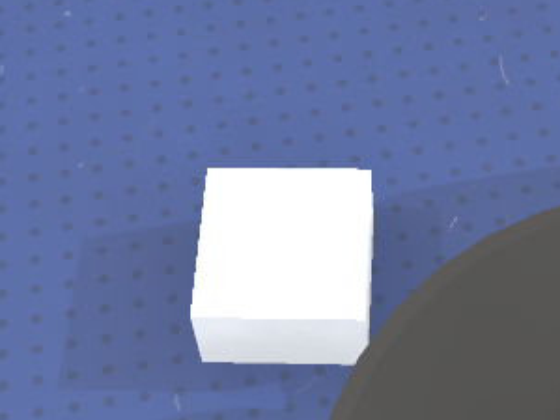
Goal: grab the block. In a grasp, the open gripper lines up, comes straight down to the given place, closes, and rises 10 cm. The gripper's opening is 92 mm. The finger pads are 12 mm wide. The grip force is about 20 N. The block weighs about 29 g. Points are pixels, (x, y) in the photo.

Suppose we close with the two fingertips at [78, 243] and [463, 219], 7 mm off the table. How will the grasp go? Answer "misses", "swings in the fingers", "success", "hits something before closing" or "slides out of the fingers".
success
